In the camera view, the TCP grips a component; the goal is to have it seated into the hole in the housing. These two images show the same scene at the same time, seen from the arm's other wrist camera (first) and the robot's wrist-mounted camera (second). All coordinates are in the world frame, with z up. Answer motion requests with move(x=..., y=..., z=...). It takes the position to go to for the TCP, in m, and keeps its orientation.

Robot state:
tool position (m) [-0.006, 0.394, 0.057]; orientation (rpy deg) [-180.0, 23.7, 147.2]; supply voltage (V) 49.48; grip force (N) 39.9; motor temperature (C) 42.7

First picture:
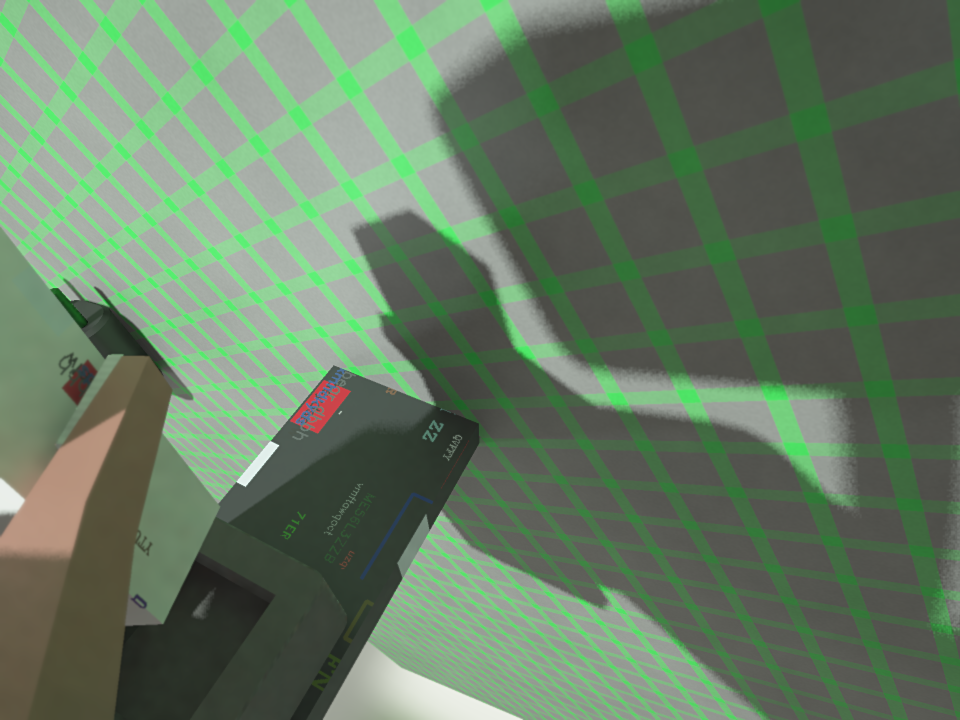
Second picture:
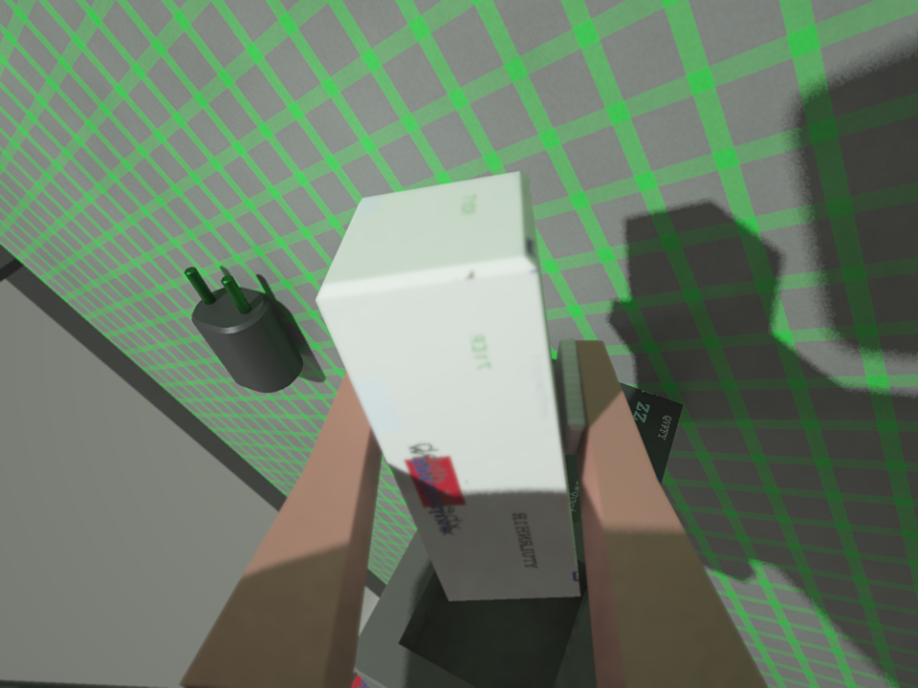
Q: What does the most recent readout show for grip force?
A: 39.9 N

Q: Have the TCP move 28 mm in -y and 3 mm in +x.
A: move(x=-0.003, y=0.366, z=0.057)
